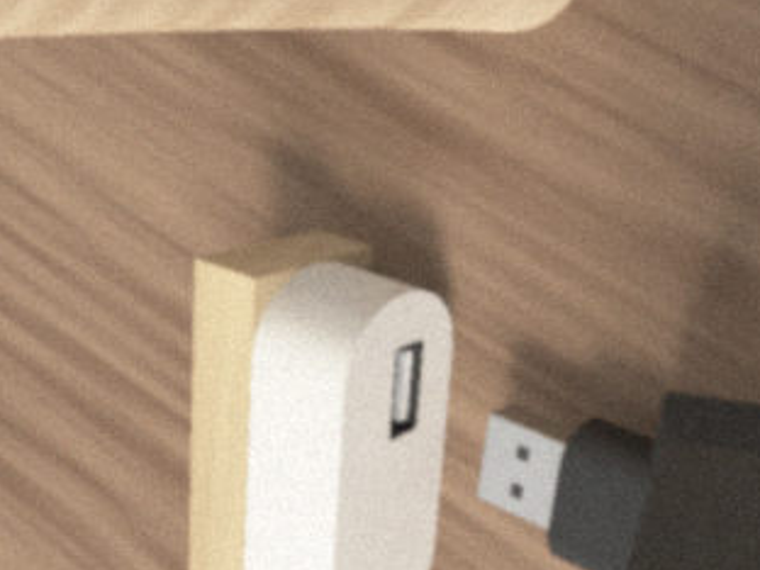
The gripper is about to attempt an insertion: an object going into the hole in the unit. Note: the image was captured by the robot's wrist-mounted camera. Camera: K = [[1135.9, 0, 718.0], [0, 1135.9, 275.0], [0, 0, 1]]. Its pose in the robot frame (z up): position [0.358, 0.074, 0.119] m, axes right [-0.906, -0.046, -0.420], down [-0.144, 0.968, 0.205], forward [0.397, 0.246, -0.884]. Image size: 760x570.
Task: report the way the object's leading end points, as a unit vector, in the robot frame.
[0.99, -0.17, -0.01]
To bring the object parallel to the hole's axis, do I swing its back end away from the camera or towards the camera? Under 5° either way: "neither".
neither
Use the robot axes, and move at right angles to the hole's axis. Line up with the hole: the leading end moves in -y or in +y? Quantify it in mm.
3.9 mm -y
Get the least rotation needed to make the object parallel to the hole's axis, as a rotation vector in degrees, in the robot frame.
[0, 0, 3]
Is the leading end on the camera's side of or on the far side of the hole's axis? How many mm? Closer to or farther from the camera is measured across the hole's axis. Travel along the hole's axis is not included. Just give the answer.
2.5 mm to the far side
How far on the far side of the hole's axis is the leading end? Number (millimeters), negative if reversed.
+2.5
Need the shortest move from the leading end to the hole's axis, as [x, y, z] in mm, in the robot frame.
[-0.5, -3.9, 0.5]
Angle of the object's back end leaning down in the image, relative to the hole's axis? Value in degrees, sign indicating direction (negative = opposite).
+3
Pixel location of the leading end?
x=493, y=449
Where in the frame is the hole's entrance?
x=406, y=390
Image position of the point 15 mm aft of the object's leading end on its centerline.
x=593, y=494
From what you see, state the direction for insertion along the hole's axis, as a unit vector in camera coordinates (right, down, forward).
[-0.89, -0.26, 0.37]
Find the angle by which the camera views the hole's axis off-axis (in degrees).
56
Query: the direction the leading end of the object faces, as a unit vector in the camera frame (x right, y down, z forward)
[-0.88, -0.31, 0.35]
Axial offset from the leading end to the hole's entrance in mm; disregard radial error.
13.7 mm
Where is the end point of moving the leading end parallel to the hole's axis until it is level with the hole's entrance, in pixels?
x=406, y=416
